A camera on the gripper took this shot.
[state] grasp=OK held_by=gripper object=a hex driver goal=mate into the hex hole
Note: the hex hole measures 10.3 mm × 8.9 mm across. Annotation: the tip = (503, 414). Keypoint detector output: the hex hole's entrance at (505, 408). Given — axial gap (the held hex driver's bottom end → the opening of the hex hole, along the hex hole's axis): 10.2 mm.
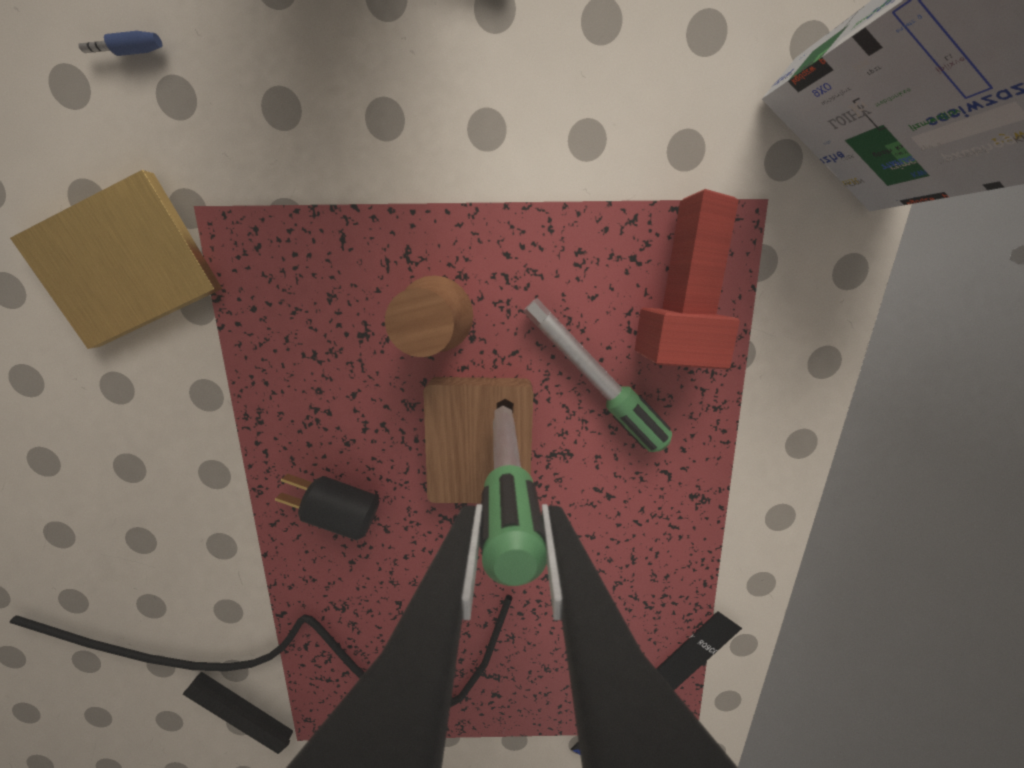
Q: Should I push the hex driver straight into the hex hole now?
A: Not yet. Swing the hex driver's rear end 2 degrees left, pivoting on its tip. Move the hex driver 1 mm right. Then slide it straight in.
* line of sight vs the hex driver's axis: 21 degrees
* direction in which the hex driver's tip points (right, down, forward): [-0.05, -0.28, 0.96]
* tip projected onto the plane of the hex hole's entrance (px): (503, 408)
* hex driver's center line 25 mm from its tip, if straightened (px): (502, 433)
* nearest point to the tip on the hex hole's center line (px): (504, 414)
